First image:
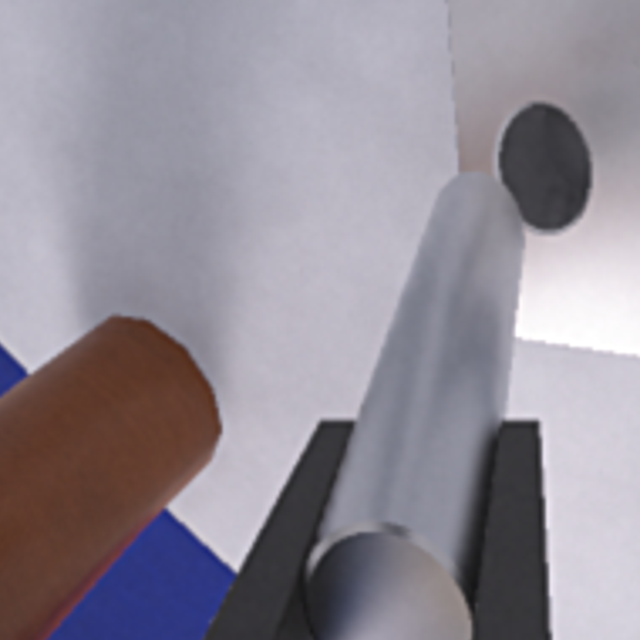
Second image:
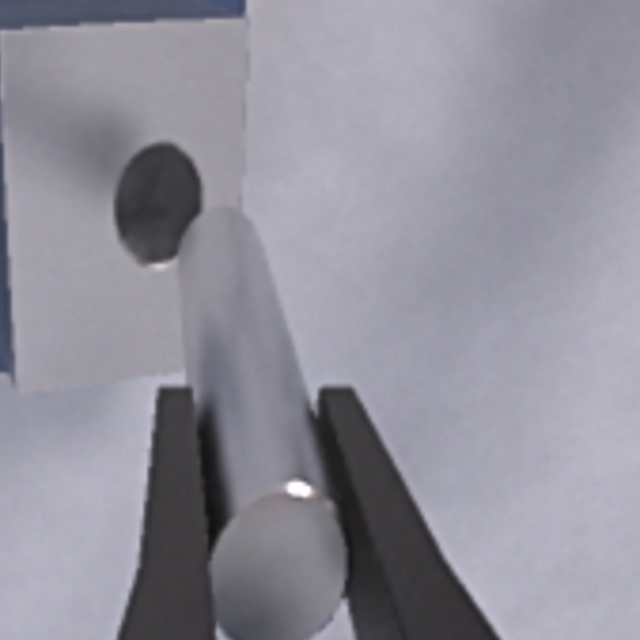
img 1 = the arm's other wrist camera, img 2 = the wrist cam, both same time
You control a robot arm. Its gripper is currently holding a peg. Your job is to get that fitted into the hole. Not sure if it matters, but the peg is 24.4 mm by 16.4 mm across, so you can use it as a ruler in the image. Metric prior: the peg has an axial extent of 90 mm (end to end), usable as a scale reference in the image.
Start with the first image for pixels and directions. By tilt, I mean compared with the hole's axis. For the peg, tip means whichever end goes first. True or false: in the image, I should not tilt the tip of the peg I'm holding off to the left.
True

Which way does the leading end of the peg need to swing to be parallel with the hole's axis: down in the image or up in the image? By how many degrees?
0°
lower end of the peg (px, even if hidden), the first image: (477, 236)
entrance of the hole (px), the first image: (542, 170)
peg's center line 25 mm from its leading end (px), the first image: (462, 301)
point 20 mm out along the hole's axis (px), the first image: (508, 200)
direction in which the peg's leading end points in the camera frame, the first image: [0.09, -0.58, 0.81]
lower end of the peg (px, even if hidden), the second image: (220, 266)
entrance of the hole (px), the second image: (161, 206)
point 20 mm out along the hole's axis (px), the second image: (192, 239)
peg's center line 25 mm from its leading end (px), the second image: (231, 324)
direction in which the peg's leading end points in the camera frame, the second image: [0.00, -0.47, 0.88]
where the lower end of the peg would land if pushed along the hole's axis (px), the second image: (159, 202)
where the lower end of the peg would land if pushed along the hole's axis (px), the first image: (544, 174)

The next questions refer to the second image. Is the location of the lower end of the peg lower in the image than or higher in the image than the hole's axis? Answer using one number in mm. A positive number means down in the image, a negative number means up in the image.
-0.9
